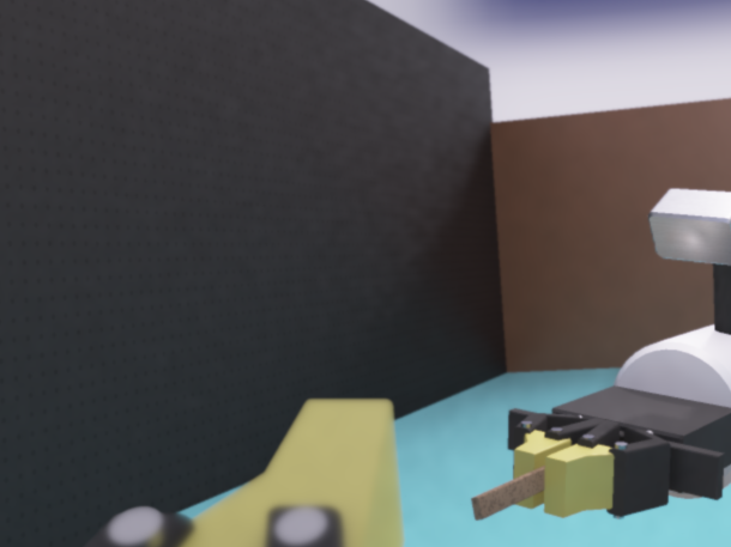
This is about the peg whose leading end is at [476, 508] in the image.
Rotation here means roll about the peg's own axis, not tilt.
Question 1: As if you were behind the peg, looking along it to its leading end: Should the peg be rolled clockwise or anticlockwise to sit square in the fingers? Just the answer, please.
Anticlockwise
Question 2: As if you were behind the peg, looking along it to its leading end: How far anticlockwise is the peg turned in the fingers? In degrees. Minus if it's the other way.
-15
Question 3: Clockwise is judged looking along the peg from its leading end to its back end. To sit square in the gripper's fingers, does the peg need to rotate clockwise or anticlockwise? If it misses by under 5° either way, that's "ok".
Clockwise
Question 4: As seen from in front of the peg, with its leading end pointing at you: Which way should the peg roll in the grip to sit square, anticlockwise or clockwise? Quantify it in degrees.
Clockwise, 15°
